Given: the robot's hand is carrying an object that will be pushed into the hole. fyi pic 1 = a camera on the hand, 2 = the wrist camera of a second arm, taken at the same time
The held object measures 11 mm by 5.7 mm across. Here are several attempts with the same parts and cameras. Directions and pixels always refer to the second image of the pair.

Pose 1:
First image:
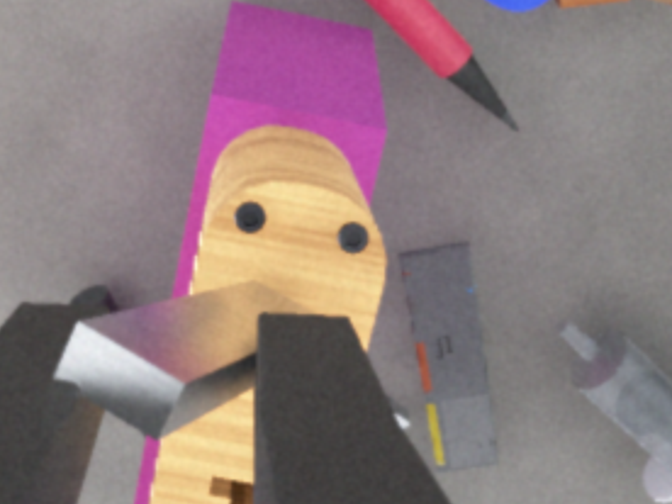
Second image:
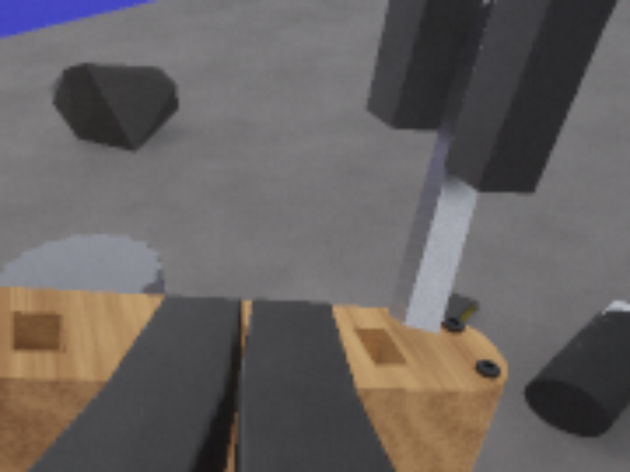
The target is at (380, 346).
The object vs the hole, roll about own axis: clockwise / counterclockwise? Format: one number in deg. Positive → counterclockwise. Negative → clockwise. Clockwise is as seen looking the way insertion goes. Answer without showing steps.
-13
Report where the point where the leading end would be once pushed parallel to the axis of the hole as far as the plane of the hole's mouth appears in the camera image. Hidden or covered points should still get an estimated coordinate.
(405, 344)
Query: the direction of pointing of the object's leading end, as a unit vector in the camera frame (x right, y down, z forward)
[-0.25, 0.96, 0.10]
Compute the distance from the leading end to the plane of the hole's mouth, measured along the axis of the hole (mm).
4.0 mm

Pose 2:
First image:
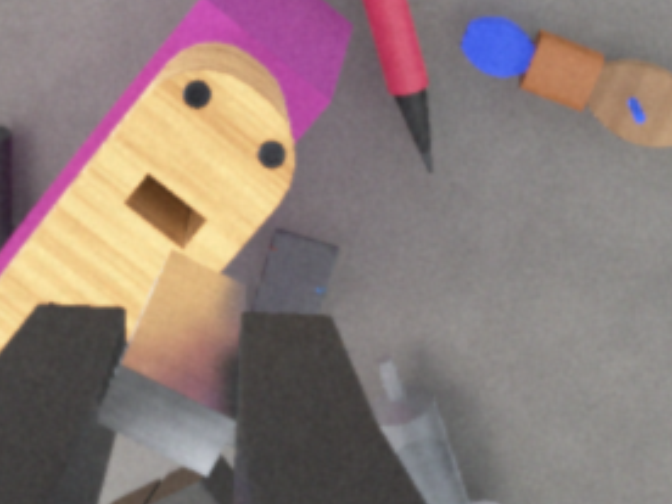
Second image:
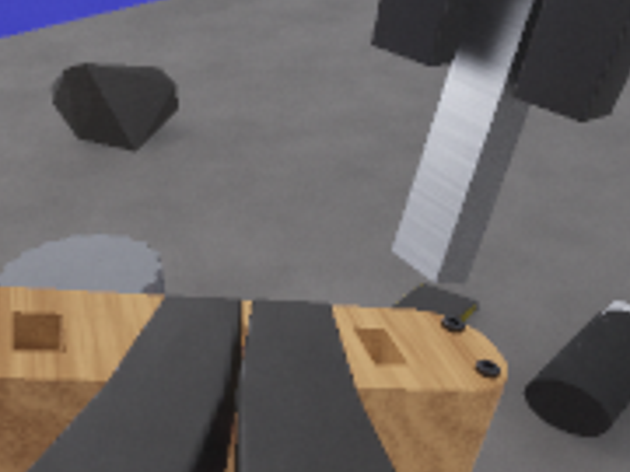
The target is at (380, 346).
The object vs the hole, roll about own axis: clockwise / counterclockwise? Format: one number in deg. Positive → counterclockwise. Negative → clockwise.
12
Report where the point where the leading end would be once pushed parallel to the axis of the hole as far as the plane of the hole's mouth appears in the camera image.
(394, 373)
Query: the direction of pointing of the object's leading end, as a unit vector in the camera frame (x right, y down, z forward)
[-0.25, 0.89, 0.39]
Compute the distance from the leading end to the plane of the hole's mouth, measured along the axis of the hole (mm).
18.6 mm

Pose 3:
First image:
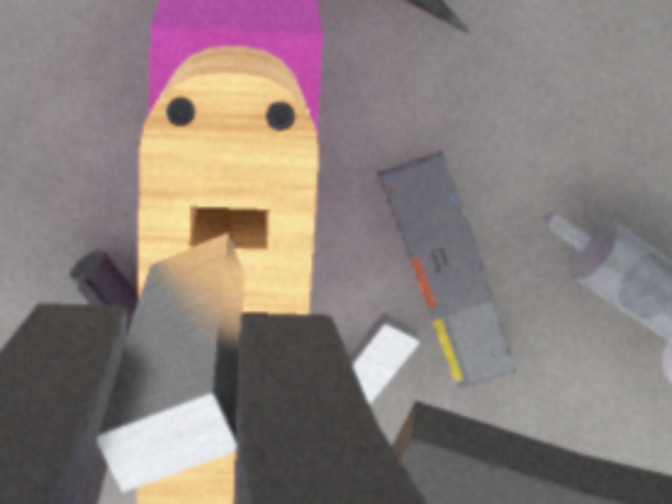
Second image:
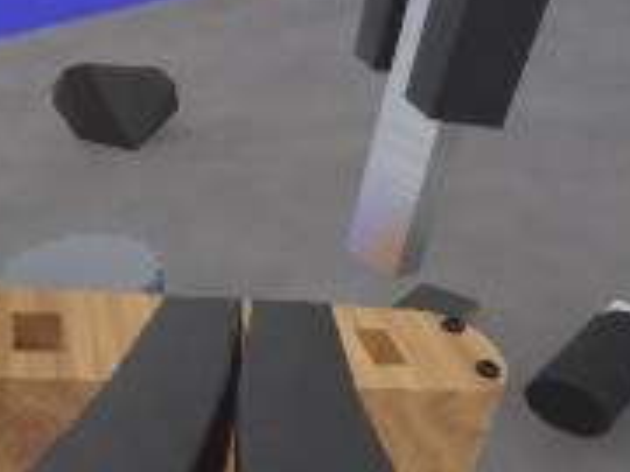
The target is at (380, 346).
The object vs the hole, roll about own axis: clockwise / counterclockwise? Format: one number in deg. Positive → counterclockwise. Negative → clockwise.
25
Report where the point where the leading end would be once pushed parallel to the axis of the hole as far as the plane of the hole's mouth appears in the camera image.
(361, 333)
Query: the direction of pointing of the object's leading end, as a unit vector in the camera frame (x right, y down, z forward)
[-0.20, 0.87, 0.46]
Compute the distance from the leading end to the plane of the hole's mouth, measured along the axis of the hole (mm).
13.5 mm

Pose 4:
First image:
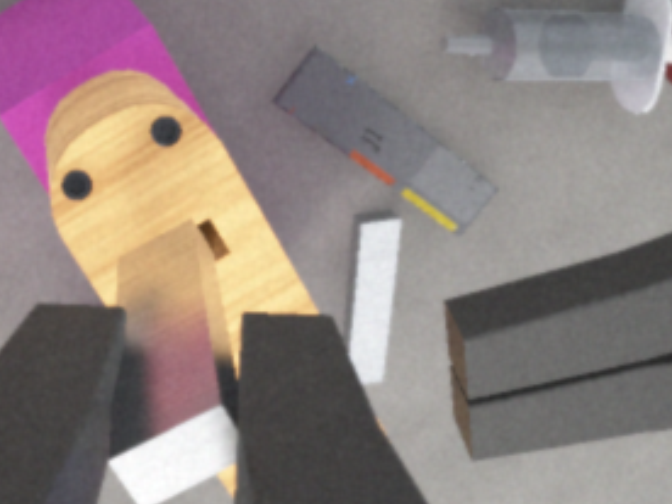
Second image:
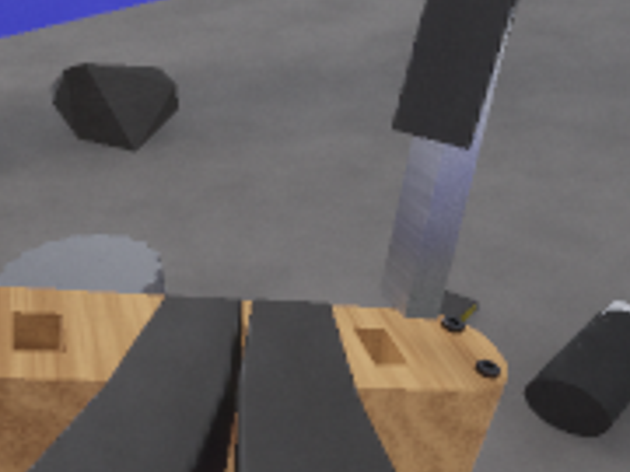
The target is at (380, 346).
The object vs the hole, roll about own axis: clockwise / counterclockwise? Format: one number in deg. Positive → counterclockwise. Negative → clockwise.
-1
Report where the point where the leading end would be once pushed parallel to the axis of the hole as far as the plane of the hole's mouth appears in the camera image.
(396, 340)
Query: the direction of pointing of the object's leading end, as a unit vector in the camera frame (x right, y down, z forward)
[-0.16, 0.92, 0.36]
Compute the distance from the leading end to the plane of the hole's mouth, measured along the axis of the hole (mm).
6.8 mm

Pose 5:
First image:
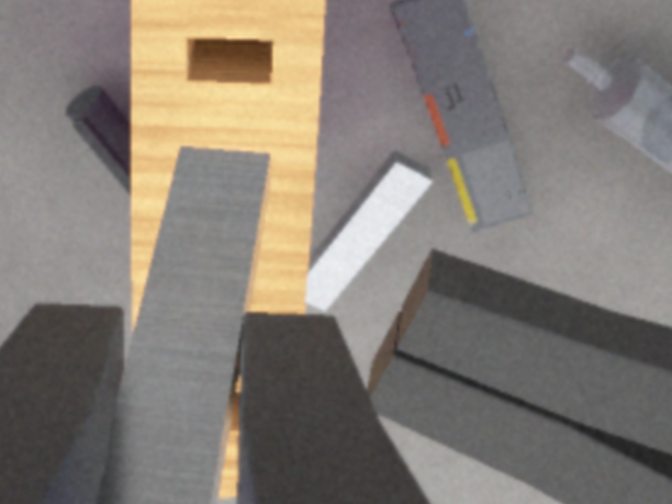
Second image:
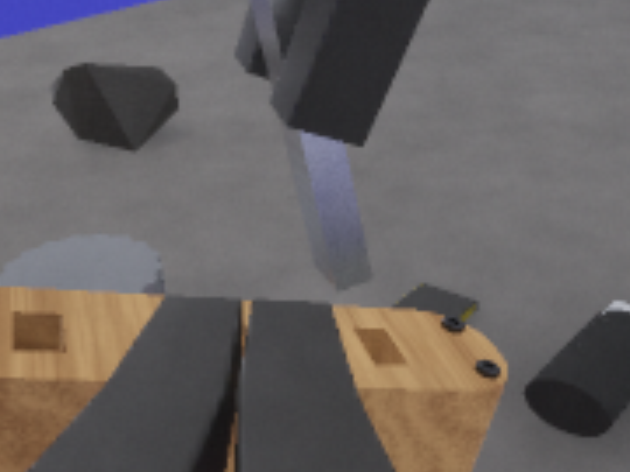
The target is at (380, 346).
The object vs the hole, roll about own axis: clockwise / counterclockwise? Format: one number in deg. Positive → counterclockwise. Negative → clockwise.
1
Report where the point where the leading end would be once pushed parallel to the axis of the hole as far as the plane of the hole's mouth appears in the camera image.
(323, 344)
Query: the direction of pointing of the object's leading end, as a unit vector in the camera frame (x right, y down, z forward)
[0.23, 0.86, 0.46]
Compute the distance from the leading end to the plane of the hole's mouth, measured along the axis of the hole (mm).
13.0 mm
